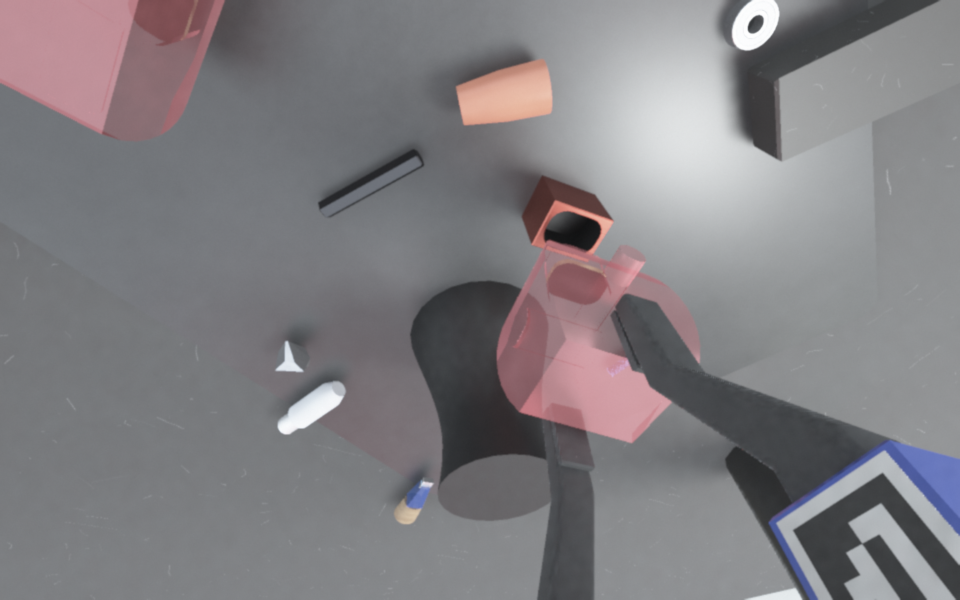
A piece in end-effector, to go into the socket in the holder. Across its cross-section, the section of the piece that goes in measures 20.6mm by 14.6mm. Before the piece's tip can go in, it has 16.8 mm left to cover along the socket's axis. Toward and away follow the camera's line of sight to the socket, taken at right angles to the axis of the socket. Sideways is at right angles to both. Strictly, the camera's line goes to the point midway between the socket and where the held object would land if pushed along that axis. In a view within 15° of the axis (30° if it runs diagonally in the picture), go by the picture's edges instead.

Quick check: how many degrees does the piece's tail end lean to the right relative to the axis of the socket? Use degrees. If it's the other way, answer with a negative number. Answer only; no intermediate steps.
-6
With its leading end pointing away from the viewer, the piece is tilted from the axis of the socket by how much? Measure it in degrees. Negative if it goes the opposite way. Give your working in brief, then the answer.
If it were straight, the piece would be seen about 38° from end-on
It's seen about 33° from end-on
Its tail end leans 38 - 33 = 5° toward the viewer, so its leading end points away from the viewer
=> 5
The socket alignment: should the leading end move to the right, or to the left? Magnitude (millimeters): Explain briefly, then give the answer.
Leading end at (572, 264), socket at (572, 233)
Gap along the axis ≈ 16.8 mm
Pushed straight in, it lands at (561, 241)
Its miss has a component of 13.2 px to the left
Scale that way ≈ 2.53 px/mm
Offset = 13.2 / 2.53 = 5.2 mm
=> 5.2 mm right
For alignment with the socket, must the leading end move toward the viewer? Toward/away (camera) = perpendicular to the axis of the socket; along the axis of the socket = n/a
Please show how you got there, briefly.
Leading end at (572, 264), socket at (572, 233)
Gap along the axis ≈ 16.8 mm
Pushed straight in, it lands at (561, 241)
Its miss has a component of 1.7 px away from the viewer
Scale that way ≈ 2.03 px/mm
Offset = 1.7 / 2.03 = 0.8 mm
=> yes
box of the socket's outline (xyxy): [543, 210, 601, 254]
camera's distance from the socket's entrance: 17.9 cm
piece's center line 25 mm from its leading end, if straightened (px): (592, 306)
